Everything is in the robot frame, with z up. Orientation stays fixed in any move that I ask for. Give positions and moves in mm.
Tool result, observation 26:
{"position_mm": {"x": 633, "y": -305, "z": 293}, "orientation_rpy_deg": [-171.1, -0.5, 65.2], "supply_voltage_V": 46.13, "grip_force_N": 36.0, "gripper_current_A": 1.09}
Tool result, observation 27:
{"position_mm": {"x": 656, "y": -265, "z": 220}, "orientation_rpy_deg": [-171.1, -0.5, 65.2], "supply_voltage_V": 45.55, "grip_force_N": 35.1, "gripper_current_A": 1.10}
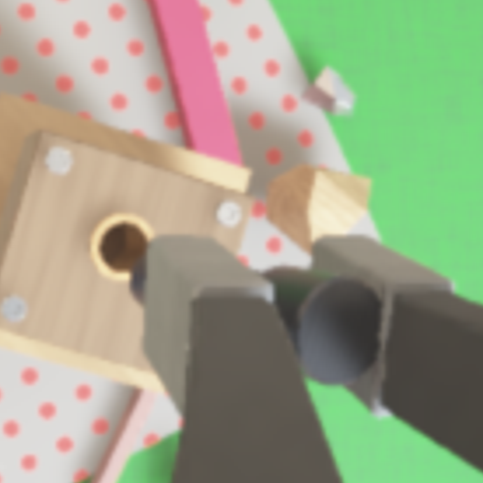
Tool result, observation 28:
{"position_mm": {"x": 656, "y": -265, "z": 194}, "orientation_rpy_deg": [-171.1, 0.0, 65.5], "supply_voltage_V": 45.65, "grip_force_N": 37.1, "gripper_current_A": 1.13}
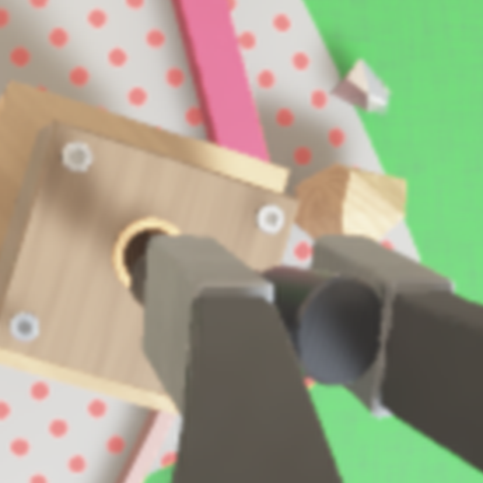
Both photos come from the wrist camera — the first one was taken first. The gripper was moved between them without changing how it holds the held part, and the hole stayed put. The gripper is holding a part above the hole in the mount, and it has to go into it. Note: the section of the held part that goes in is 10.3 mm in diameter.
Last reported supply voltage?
45.65 V
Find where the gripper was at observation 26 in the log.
{"x": 633, "y": -305, "z": 293}
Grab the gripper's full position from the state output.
{"x": 656, "y": -265, "z": 194}
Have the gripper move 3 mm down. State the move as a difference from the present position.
{"x": 0, "y": 0, "z": -3}
